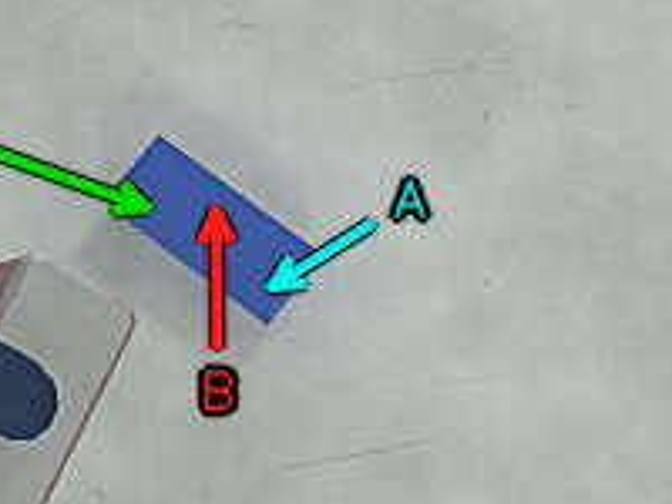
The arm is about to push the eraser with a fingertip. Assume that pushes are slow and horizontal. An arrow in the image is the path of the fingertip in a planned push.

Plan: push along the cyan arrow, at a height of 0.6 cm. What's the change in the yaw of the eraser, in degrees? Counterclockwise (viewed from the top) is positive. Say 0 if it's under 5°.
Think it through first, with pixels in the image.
The push goes from (370, 224) to (272, 286).
In the image, it goes mostly left.
The center of mass is at (212, 229).
The push's line passes below the center of mass.
Pushing left, below the center of mass, turns it clockwise.
Answer: -26
